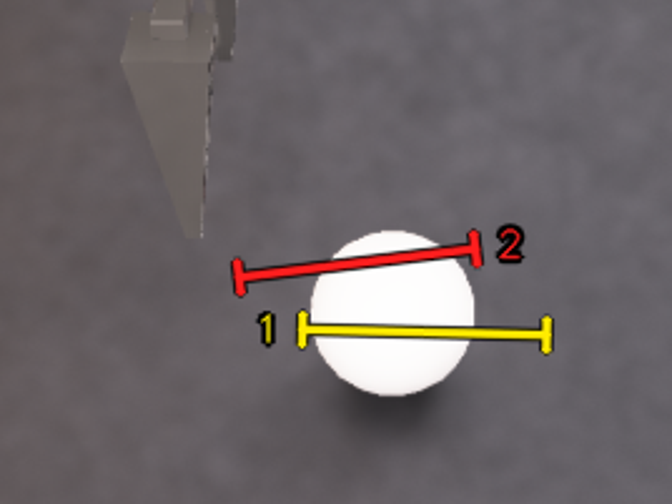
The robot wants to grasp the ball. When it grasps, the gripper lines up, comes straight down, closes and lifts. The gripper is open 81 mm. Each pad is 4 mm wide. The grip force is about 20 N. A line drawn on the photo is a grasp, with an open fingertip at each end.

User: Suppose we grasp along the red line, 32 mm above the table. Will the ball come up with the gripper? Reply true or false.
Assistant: false
